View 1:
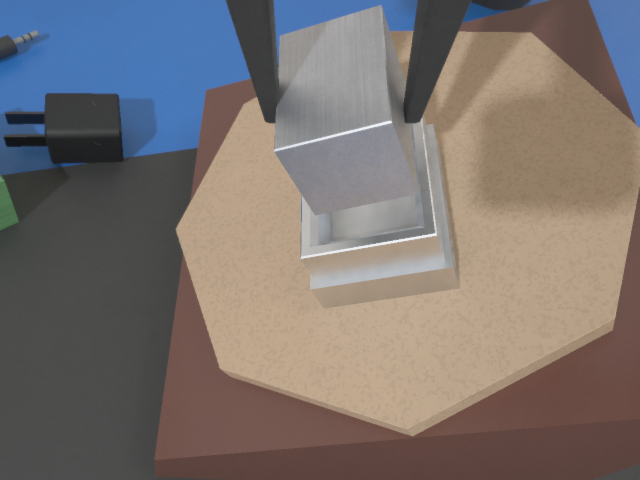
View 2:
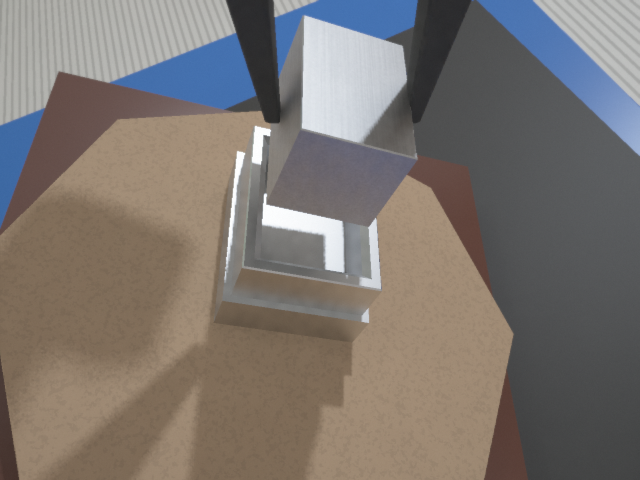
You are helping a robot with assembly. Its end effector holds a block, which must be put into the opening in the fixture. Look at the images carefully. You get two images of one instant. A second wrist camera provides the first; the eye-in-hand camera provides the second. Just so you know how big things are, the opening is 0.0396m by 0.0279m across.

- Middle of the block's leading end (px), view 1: [362, 146]
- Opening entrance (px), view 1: [362, 174]
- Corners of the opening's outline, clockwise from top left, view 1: [316, 132], [404, 112], [416, 222], [316, 240]
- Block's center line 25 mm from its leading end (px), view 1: [331, 78]
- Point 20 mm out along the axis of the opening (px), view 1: [342, 128]
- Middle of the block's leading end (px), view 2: [318, 158]
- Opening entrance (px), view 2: [314, 203]
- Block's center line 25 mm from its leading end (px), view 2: [355, 87]
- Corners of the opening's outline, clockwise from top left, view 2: [269, 140], [358, 160], [364, 272], [261, 254]
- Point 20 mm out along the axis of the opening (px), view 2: [339, 156]
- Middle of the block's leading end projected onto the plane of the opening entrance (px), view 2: [301, 192]
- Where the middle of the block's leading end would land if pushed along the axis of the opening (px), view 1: [375, 179]
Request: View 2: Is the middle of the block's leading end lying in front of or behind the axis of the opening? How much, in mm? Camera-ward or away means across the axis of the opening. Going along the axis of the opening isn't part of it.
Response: Behind, 2 mm
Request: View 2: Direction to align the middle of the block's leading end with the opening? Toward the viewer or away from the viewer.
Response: Toward
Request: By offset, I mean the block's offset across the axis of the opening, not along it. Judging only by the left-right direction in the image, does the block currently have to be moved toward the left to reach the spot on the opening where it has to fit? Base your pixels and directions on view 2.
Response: No
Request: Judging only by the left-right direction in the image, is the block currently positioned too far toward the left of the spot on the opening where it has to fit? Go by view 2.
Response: Yes
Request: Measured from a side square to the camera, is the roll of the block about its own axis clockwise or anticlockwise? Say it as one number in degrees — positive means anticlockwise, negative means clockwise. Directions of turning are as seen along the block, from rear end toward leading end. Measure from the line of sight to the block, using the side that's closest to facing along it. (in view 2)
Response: 20
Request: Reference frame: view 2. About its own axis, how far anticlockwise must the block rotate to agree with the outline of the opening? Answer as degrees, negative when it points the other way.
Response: 0
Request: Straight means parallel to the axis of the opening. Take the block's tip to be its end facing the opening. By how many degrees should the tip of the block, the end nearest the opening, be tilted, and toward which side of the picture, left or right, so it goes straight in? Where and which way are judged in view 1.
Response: 2° to the left
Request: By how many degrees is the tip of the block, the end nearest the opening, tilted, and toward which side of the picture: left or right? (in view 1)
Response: 2° to the right
